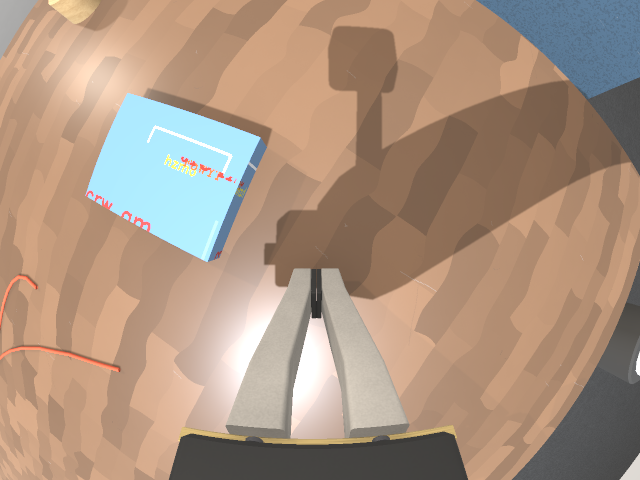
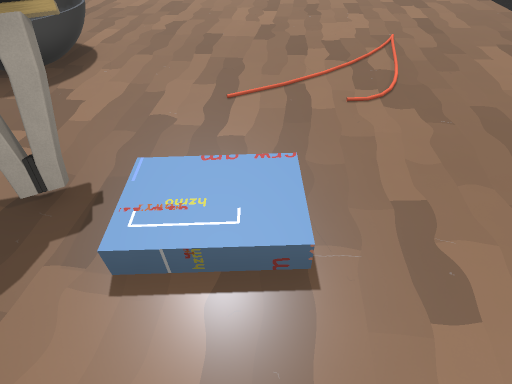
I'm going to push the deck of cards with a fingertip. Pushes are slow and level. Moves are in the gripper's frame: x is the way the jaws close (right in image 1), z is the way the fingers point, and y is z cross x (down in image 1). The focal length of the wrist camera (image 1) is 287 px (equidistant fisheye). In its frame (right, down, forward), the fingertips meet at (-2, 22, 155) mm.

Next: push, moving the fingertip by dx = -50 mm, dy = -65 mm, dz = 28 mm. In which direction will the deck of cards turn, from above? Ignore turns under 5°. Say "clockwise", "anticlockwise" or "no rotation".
anticlockwise
